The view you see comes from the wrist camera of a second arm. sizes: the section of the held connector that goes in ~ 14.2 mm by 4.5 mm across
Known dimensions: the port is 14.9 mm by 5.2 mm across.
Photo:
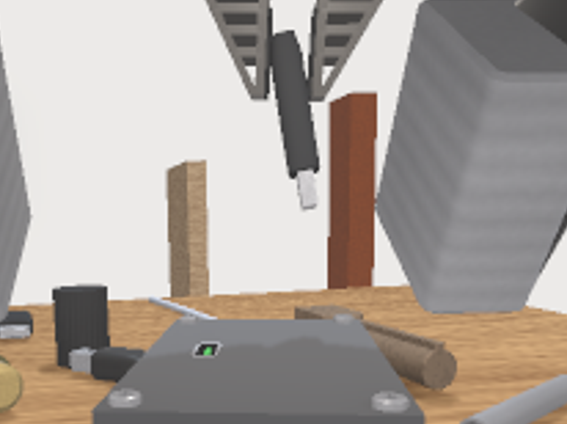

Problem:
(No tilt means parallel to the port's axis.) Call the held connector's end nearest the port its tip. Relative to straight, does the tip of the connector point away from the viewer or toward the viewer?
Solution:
toward
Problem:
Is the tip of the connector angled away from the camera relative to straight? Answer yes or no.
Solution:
no
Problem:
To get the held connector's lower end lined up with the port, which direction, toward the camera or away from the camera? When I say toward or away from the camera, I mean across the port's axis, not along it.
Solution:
Toward
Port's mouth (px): (207, 349)
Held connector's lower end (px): (309, 207)
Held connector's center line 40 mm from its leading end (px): (287, 72)
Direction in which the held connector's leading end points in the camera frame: [0.17, 0.98, 0.08]
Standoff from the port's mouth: 37.5 mm
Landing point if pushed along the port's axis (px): (309, 331)
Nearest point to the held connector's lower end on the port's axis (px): (203, 211)
